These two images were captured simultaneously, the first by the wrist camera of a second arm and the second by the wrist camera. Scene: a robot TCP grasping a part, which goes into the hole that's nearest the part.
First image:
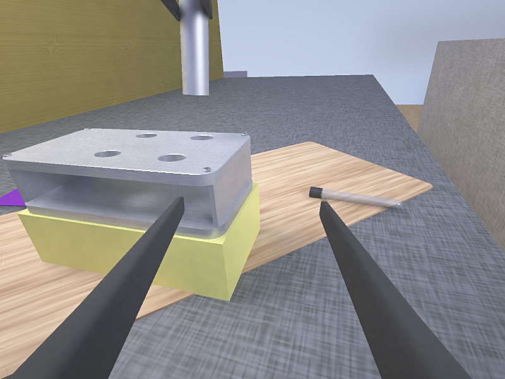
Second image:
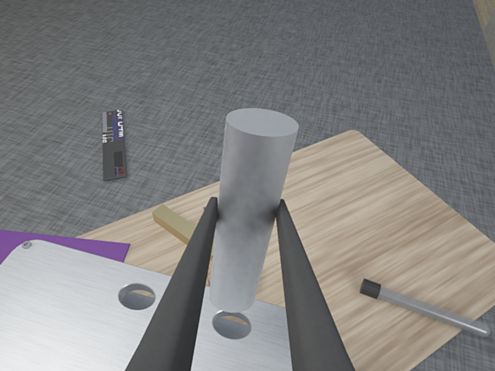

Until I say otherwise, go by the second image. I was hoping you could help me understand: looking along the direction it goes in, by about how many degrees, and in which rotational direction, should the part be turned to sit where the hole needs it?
14° clockwise
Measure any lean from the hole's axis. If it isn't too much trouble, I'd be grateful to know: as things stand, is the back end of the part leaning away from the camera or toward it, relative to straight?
Away
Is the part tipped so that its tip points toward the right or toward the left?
Its tip points toward the left.
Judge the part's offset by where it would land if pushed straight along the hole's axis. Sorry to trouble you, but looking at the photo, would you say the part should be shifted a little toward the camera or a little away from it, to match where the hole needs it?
away
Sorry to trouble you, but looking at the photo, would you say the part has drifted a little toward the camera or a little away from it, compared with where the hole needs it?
toward
